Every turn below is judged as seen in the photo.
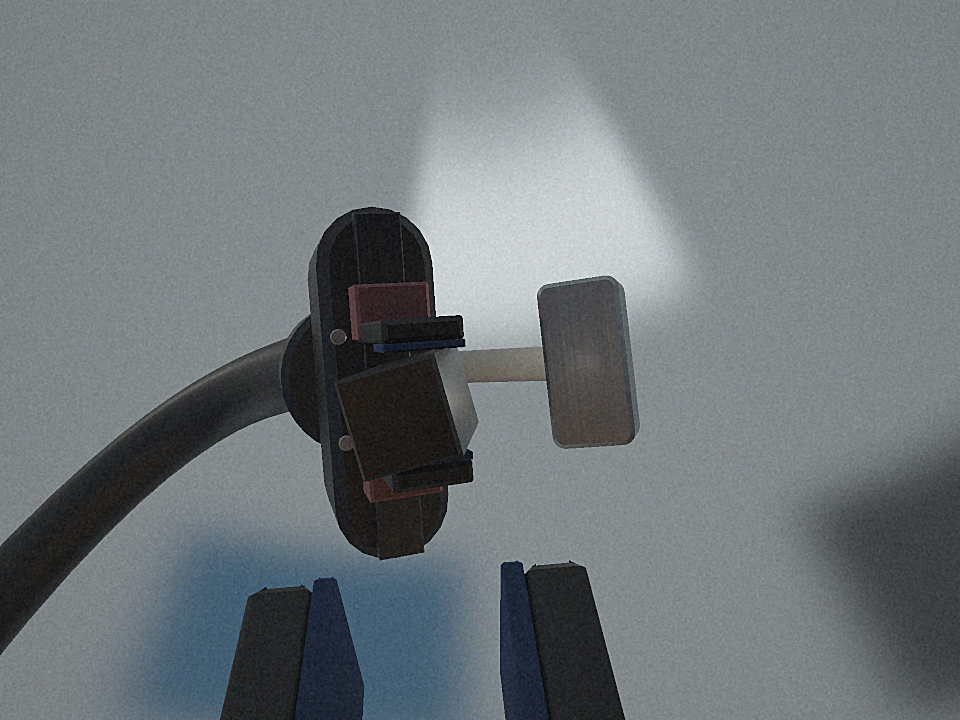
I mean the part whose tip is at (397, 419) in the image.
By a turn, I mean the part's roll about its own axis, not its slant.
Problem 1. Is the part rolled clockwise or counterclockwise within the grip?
Counterclockwise

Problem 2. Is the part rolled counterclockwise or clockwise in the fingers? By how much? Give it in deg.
Counterclockwise, 12°
